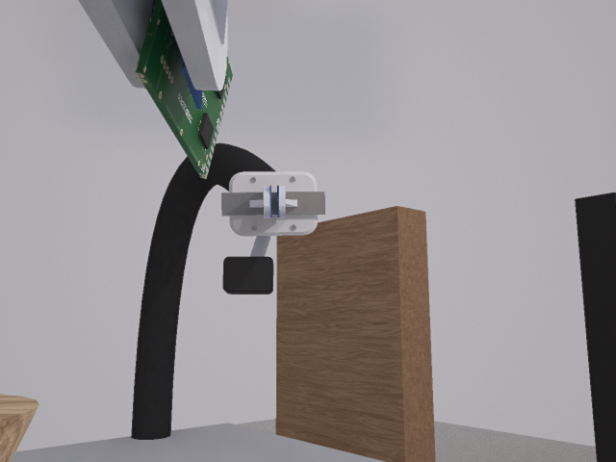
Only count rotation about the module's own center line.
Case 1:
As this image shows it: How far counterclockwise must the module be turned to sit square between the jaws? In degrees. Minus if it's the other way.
+10
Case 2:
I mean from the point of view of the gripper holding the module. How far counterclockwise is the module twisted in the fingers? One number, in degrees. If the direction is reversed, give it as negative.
-10
